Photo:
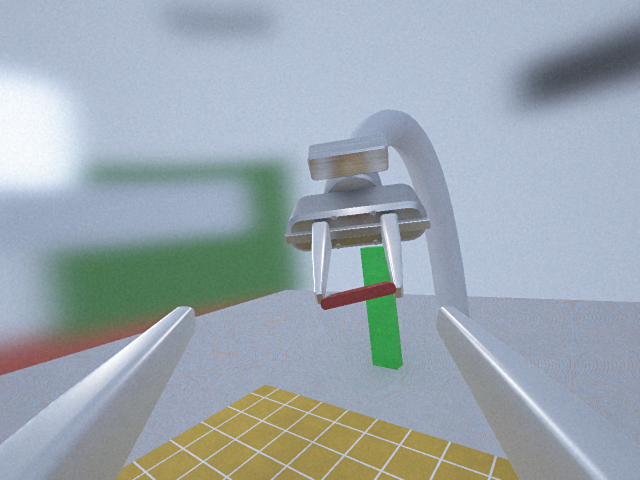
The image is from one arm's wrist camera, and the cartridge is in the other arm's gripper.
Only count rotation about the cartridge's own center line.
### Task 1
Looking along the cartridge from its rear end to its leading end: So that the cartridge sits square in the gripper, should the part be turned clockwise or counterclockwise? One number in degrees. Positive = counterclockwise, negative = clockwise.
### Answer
9
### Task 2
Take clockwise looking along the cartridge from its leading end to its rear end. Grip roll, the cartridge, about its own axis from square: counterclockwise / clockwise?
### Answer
counterclockwise
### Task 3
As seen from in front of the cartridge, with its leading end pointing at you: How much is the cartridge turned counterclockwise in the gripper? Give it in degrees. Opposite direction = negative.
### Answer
9
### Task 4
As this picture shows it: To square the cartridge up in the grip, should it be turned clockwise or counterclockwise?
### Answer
clockwise
